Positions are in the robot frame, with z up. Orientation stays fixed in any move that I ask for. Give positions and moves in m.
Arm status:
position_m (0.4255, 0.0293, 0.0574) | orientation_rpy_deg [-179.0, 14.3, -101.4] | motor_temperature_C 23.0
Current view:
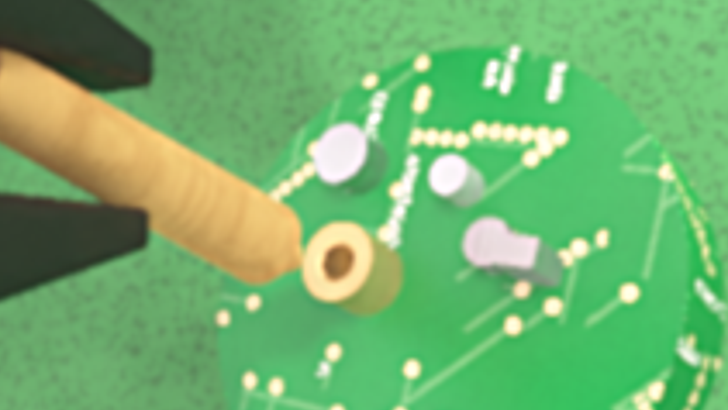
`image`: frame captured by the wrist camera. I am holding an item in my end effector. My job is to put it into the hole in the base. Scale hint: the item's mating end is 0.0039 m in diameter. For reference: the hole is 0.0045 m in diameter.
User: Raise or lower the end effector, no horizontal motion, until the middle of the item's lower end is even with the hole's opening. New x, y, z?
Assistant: (0.4255, 0.0293, 0.0509)
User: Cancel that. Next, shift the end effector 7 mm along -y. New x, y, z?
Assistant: (0.4255, 0.0223, 0.0574)
